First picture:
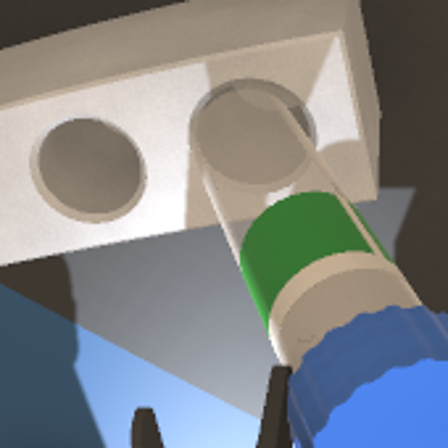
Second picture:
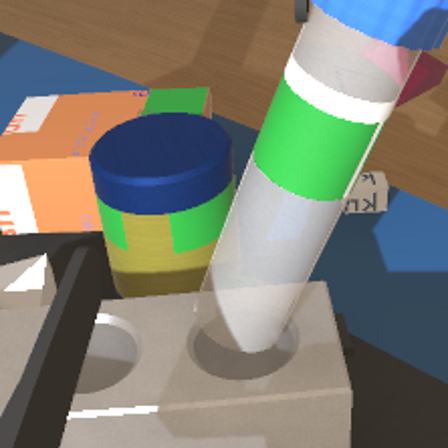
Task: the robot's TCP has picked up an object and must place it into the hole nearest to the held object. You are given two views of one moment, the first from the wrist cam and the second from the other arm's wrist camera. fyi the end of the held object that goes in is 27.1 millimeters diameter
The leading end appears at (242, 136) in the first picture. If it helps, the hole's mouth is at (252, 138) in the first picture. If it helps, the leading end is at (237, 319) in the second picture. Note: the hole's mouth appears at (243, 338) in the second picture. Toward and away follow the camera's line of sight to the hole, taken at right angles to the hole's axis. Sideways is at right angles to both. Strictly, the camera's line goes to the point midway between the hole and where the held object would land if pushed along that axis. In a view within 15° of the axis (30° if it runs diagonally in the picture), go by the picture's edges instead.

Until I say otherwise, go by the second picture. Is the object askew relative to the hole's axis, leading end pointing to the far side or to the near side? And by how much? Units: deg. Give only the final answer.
Far side, 4°
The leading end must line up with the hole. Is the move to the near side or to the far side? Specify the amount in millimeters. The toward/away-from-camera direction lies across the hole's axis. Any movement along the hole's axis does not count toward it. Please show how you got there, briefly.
The second picture: leading end at (237, 319), hole at (243, 338)
The first picture: leading end at (242, 136), hole at (252, 138)
Let g be the gap along the axis, d the offset away from the second picture's camera, and s the offset to the right in the second picture
s ≈ -1.2 mm
In the second picture it looks 5.7 mm out along the axis: 0.72 g + 0.69 d = 5.7
In the first picture it looks 0.3 mm out along the axis: 0.46 g - 0.77 d - 0.44 s = 0.3
Solving: g = 4.9 mm, d = 3.2 mm
Answer: Near side, 3.2 mm
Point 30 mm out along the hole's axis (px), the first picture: (234, 194)
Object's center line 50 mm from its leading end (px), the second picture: (294, 188)
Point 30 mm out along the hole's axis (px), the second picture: (235, 259)
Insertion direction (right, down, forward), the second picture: [-0.01, 0.78, 0.63]
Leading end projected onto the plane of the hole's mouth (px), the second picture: (238, 331)
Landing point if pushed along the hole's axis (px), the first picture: (244, 128)
